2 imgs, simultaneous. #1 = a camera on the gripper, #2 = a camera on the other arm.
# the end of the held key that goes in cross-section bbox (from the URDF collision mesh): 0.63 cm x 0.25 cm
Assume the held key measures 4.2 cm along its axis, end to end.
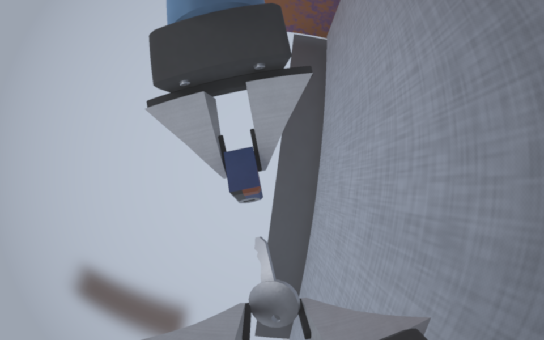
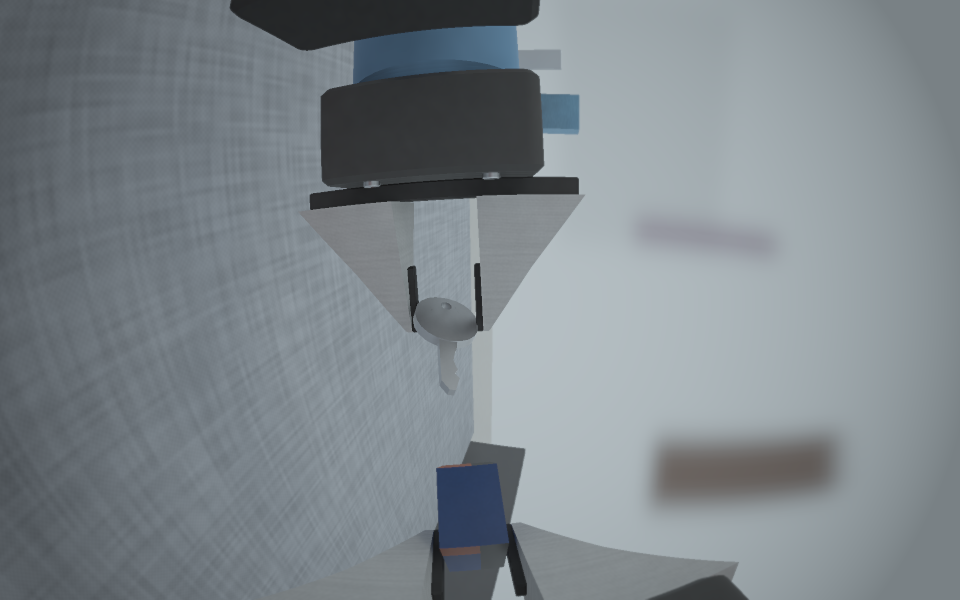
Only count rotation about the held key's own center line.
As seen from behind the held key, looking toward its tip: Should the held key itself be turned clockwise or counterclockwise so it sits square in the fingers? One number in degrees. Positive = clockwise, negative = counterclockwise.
22.2
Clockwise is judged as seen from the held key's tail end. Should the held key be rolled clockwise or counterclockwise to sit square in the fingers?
clockwise
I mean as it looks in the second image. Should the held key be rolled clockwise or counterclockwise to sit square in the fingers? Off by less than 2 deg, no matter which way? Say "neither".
counterclockwise
